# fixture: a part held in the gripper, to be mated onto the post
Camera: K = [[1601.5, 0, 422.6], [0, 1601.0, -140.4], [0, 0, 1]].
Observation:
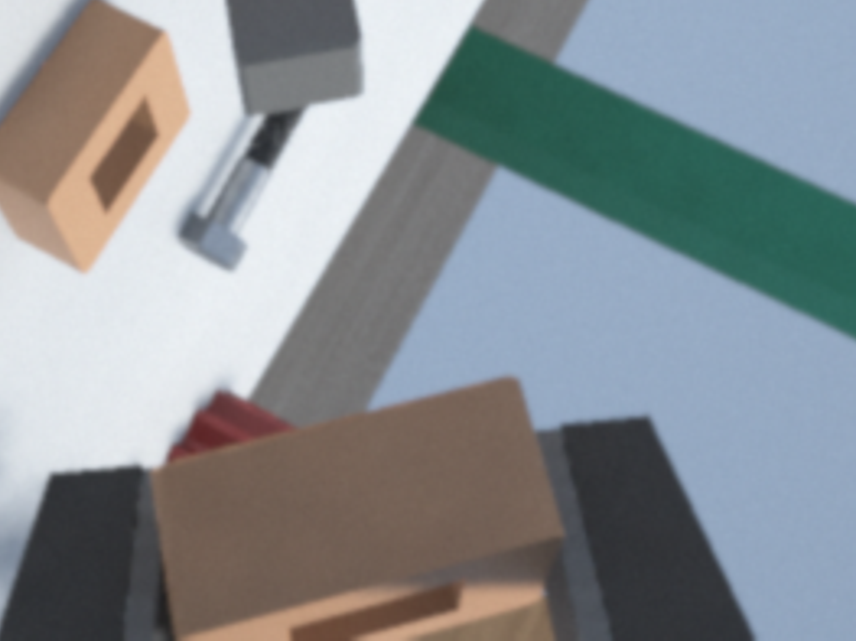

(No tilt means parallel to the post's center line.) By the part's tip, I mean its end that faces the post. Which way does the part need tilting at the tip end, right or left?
Right
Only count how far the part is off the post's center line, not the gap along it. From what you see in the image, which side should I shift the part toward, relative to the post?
The right
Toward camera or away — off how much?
3.7 mm away from the camera.
